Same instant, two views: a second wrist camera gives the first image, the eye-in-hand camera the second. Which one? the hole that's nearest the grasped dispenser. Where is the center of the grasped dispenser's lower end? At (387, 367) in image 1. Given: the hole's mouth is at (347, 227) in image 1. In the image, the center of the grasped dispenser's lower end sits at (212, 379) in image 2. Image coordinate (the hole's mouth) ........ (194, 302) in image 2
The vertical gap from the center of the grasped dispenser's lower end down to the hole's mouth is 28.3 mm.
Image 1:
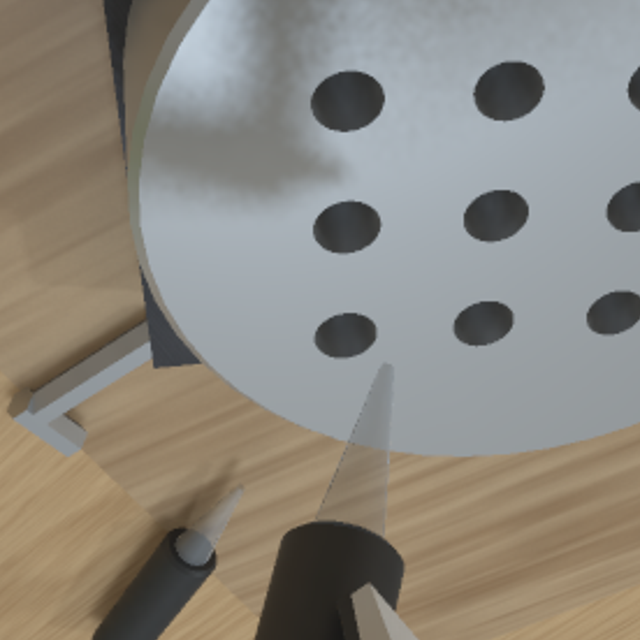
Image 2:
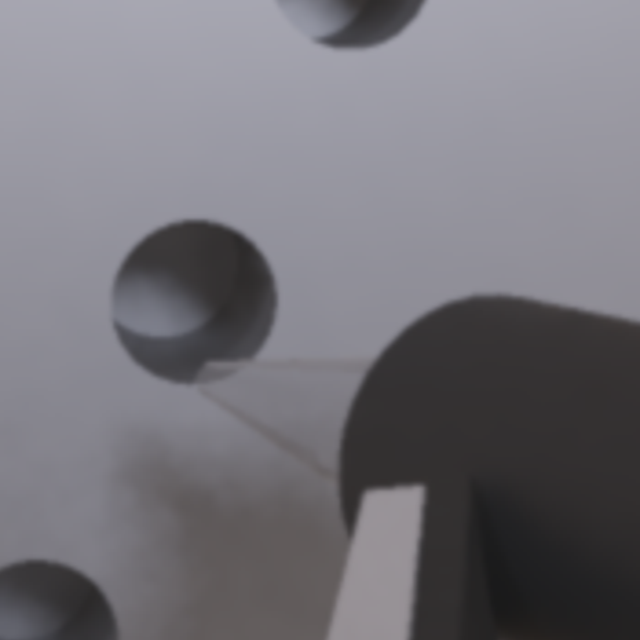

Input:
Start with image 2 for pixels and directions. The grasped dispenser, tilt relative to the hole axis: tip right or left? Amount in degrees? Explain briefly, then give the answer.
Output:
Tip at (212, 379)
30 mm back along its center line: (527, 470)
If it were straight, that would be at (273, 469)
The difference has a component of 260.4 px right
At about 24.15 px/mm, that's 260.4 / 24.15 = 10.8 mm
Its tail end leans asin(10.8 / 30) = 21° that way, so its tip points left
=> 21 degrees left

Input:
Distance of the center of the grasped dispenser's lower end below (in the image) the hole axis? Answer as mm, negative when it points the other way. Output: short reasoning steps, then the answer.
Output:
Tip at (212, 379), hole at (194, 302)
Gap along the axis ≈ 28.3 mm
Pushed straight in, it lands at (170, 319)
Its miss has a component of 17.2 px toward the bottom of the picture
Scale that way ≈ 17.55 px/mm
Offset = 17.2 / 17.55 = 1.0 mm
=> +1.0

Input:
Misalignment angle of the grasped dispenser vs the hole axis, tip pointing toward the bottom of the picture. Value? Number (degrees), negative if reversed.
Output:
-1

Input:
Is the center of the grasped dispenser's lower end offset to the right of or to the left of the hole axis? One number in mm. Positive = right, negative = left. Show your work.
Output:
Tip at (212, 379), hole at (194, 302)
Gap along the axis ≈ 28.3 mm
Pushed straight in, it lands at (170, 319)
Its miss has a component of 23.6 px left
Scale that way ≈ 17.7 px/mm
Offset = 23.6 / 17.7 = 1.3 mm
=> -1.3
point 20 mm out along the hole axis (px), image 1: (370, 329)
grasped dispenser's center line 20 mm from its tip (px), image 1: (354, 507)
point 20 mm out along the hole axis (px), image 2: (224, 340)
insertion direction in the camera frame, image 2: [-0.23, 0.02, 0.97]
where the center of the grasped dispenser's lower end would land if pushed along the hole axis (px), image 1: (352, 219)
